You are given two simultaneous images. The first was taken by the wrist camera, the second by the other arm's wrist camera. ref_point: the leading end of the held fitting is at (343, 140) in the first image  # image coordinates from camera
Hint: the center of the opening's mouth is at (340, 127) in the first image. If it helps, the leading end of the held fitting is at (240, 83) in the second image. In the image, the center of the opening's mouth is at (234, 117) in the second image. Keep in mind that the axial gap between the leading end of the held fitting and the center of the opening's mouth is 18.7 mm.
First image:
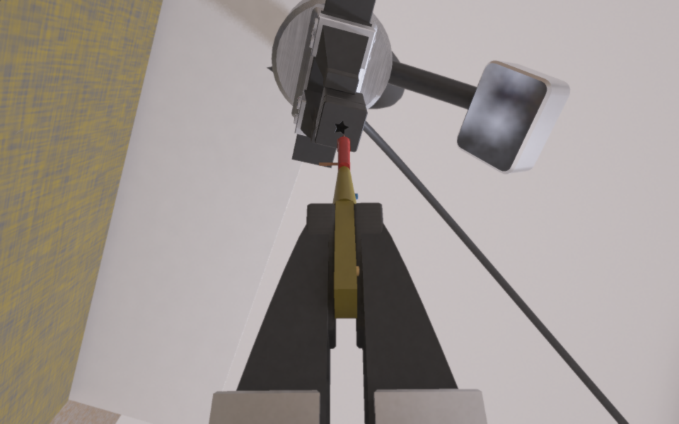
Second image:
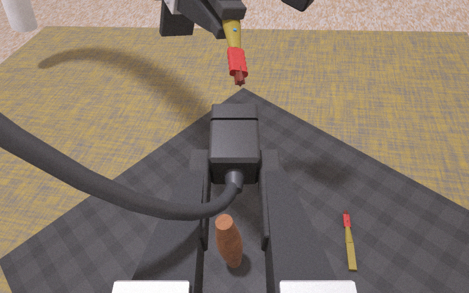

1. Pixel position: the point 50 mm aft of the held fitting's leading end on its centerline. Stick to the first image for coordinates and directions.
(344, 239)
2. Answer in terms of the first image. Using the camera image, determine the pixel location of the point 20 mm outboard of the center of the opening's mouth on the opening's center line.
(342, 148)
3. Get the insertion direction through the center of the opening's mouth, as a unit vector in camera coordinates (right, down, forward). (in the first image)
[-0.02, -0.49, 0.87]
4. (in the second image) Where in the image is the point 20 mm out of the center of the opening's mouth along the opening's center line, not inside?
(234, 80)
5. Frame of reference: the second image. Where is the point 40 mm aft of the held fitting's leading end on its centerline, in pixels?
(231, 26)
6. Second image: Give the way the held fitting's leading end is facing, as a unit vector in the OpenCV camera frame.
[0.09, 0.80, -0.59]
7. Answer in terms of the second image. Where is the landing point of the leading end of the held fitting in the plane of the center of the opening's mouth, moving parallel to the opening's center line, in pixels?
(240, 118)
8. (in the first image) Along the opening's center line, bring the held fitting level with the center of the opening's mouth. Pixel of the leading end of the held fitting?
(342, 121)
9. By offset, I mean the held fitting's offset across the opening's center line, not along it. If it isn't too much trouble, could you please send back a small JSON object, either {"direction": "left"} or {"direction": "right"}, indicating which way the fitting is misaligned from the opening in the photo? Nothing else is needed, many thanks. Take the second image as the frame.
{"direction": "right"}
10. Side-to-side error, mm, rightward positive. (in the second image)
2.3 mm
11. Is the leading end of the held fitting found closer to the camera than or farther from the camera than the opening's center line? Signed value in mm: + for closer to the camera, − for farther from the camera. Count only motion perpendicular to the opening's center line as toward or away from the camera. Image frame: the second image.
-0.2
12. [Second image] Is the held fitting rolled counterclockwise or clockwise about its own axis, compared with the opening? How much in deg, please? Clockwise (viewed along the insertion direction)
Counterclockwise, 15°
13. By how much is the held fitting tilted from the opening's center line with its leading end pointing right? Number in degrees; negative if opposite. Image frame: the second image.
5
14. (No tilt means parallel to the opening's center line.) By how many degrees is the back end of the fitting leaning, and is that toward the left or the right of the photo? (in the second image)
5°, toward the left.
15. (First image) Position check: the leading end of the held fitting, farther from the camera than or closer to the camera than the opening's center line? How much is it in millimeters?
Closer, 2.2 mm
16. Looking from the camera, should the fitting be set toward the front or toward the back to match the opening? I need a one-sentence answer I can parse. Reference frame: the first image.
It should be set toward the back.
